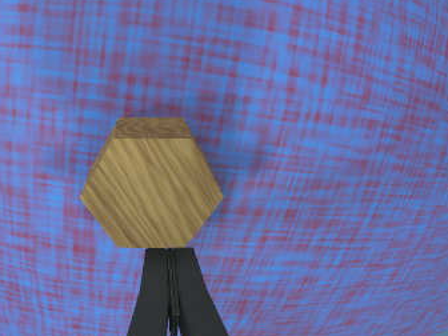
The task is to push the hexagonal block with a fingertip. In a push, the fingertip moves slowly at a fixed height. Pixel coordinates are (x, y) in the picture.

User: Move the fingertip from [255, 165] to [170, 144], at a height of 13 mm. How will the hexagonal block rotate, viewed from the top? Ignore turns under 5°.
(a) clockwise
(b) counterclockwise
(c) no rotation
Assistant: b
